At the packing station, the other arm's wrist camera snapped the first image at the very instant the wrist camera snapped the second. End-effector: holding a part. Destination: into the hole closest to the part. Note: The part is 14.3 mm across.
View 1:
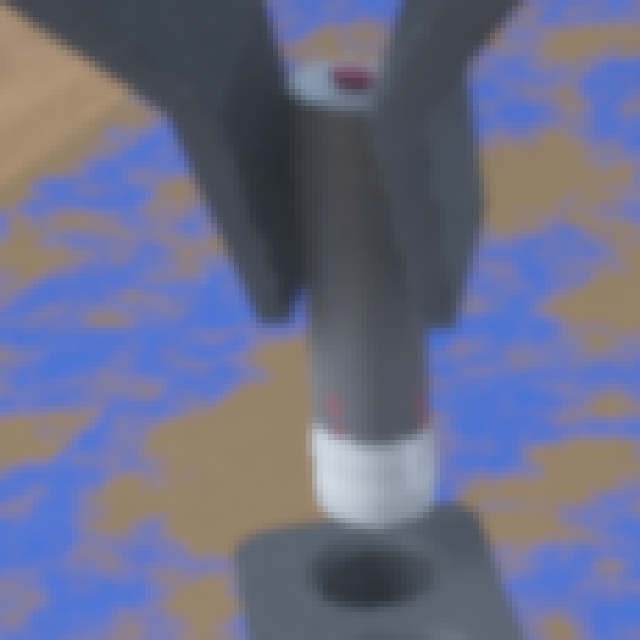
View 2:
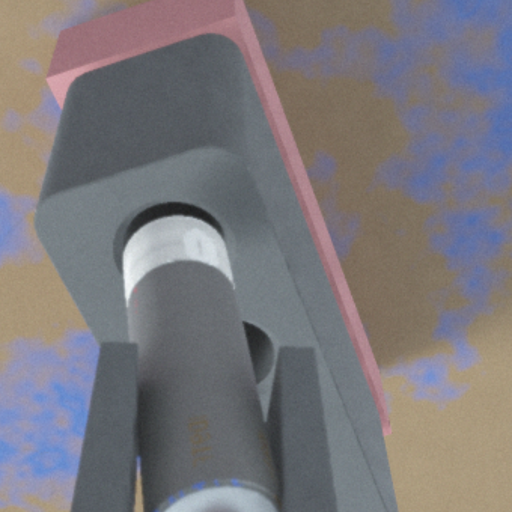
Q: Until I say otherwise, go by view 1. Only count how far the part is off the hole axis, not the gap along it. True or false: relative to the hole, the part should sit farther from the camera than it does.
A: False

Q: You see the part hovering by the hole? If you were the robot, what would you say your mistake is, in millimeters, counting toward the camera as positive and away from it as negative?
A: -3.8 mm

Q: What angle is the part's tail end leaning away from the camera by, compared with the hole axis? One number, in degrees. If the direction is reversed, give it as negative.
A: -2

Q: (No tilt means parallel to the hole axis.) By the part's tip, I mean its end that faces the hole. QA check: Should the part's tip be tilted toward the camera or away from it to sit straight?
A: The tip should be tilted 2° toward the camera.

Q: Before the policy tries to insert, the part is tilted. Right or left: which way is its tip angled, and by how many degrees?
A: Left, 6 degrees

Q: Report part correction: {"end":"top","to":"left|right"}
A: {"end":"top","to":"left"}

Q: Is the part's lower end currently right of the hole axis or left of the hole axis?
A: right

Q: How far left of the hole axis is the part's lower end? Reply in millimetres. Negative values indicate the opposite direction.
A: -1.5
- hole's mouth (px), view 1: [377, 569]
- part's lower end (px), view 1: [376, 496]
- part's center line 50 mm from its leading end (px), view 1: [353, 83]
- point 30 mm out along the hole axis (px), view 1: [337, 343]
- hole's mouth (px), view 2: [175, 251]
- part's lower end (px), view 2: [175, 258]
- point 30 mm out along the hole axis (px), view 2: [168, 383]
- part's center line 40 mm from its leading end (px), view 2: [206, 462]
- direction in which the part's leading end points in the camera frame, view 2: [-0.21, -0.55, 0.81]
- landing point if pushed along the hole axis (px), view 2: [176, 227]
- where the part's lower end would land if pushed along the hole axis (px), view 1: [386, 552]

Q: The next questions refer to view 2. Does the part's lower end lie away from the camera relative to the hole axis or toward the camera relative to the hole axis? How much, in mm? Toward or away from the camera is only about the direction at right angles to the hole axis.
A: toward, 4.0 mm

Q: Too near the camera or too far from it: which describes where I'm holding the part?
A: Too near the camera.
